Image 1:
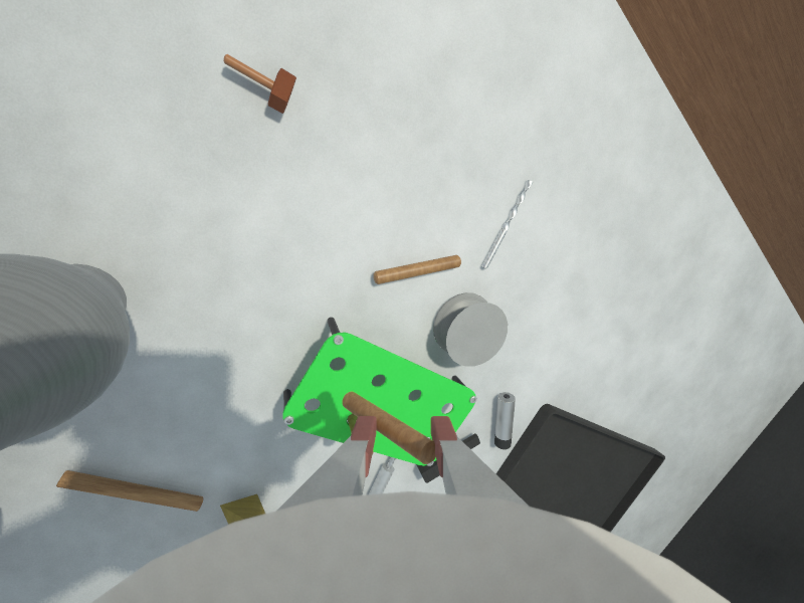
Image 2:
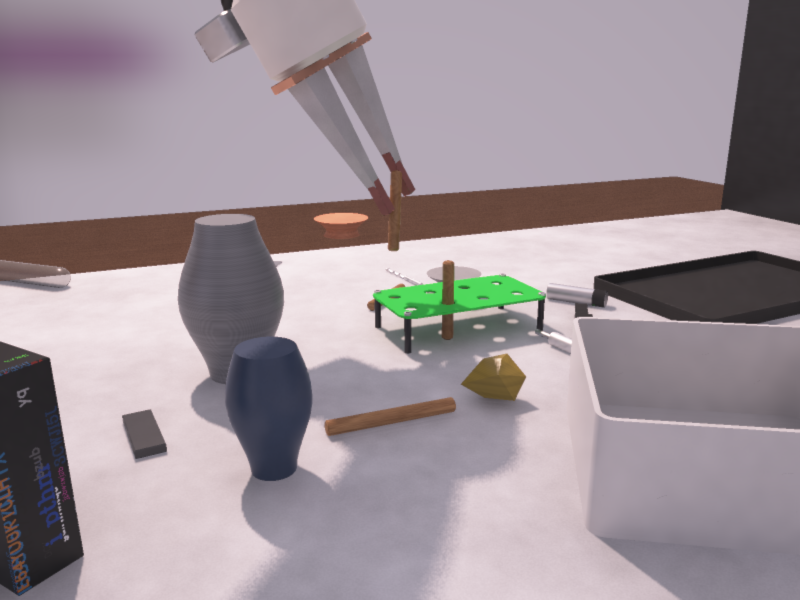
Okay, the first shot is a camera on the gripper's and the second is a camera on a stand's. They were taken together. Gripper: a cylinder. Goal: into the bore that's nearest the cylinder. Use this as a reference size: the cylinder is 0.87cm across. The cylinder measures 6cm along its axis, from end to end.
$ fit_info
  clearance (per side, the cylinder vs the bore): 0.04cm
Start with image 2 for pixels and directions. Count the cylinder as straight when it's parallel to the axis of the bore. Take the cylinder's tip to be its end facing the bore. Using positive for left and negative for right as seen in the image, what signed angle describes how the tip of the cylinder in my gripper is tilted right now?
2.8°
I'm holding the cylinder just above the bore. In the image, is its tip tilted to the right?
No
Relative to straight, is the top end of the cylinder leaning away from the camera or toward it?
It leans 21.7 degrees away from the camera.
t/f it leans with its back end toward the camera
false
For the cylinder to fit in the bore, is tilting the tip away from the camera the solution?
Yes
